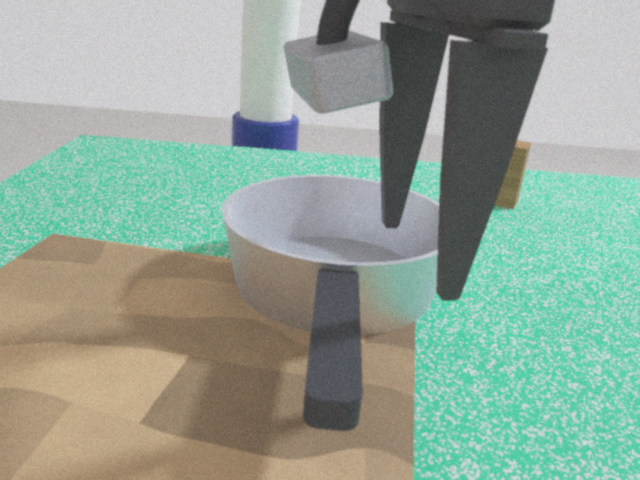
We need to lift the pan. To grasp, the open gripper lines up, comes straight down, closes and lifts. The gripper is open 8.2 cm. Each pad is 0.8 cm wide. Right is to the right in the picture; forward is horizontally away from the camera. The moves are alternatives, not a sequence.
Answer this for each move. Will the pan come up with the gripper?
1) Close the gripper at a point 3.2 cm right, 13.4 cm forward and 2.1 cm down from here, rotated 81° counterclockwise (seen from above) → No.
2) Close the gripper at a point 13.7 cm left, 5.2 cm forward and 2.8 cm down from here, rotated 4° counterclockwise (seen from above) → No.
